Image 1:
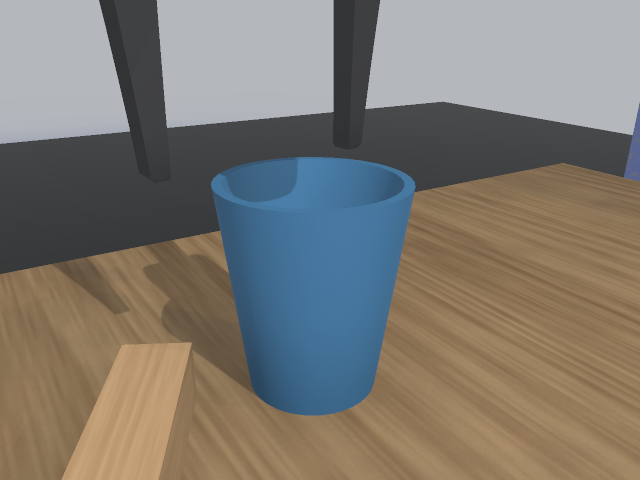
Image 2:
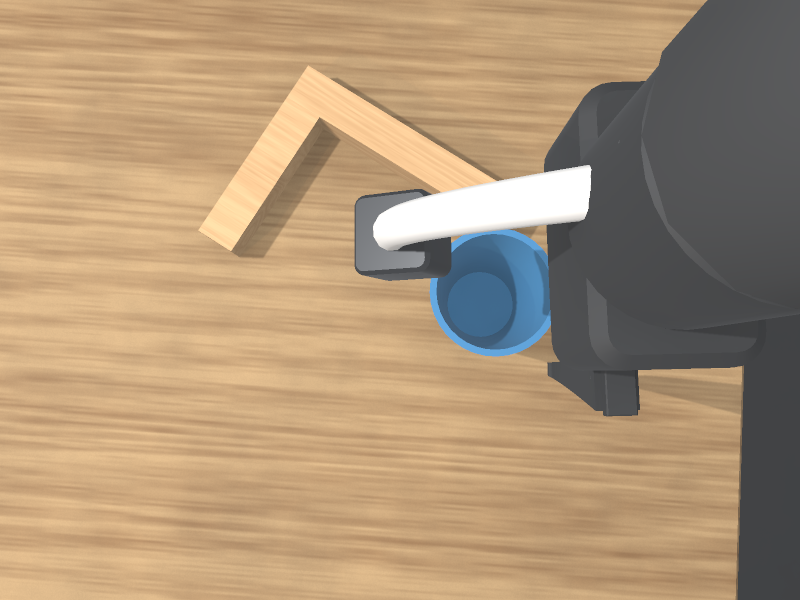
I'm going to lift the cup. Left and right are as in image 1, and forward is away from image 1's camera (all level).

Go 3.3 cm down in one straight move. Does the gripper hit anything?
No.
